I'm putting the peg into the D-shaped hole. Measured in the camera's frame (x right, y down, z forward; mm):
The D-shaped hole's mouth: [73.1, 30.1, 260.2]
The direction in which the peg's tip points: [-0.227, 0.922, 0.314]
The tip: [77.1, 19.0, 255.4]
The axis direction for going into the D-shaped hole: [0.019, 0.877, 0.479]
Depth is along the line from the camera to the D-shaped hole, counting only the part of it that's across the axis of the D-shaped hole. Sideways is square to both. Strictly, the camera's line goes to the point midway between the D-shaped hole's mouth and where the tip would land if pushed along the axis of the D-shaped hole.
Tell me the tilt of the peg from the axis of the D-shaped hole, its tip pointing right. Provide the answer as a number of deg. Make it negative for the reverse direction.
-10.3
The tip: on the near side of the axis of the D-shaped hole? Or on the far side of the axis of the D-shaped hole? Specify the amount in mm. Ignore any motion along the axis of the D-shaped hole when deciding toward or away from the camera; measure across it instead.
2.4 mm to the far side
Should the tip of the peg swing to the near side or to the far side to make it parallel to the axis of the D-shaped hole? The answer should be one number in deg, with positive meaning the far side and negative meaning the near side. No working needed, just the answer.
13.9
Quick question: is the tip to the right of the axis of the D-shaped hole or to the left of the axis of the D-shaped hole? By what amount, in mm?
3.6 mm right
